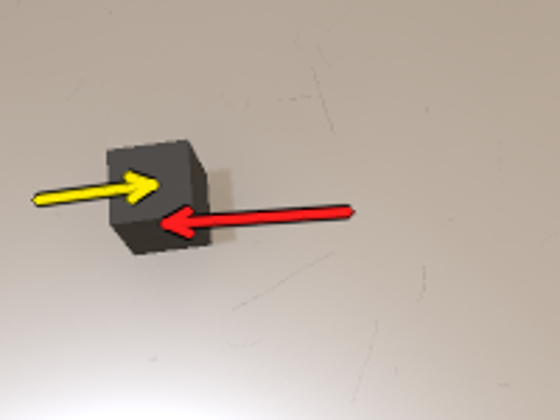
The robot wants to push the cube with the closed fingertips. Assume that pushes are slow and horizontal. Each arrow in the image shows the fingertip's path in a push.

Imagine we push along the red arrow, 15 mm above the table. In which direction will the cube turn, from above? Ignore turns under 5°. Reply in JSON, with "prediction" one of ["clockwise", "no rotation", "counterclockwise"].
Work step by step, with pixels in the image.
The push goes from [348, 211] to [166, 223].
In the image, it goes mostly left.
The center of mass is at [160, 198]. Projected to the push's height, it's at [155, 190].
The push's line passes below the center of mass.
Pushing left, below the center of mass, turns it clockwise.
Answer: {"prediction": "clockwise"}
